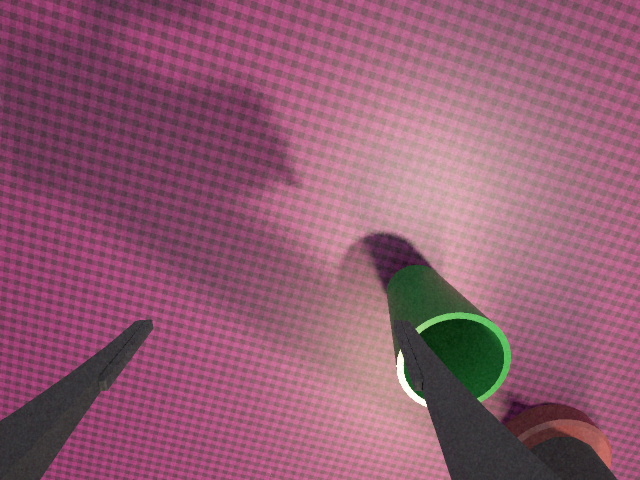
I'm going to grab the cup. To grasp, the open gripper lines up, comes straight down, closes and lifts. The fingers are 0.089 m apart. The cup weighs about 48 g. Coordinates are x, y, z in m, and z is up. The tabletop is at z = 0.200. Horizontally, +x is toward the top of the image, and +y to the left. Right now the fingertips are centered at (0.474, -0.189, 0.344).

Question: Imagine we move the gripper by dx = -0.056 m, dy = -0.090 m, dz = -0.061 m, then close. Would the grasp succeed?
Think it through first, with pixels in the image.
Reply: Open fingertips: (370, 357) and (530, 357)
Their height above the table: 0.082 m
Way in: clear.
The fingers overlap it by 0.009 m from their tips.
Width at the pads: 0.059 m
Once gripped, the pads press on it head-on.
Weight: about 48 g
Center of mass: (430, 320), 0.002 m horizontally from the middle of where it's gripped
The pads can hold that.
Answer: Yes.

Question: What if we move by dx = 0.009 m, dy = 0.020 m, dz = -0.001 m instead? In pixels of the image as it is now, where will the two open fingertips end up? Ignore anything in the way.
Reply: (97, 302) and (341, 302)
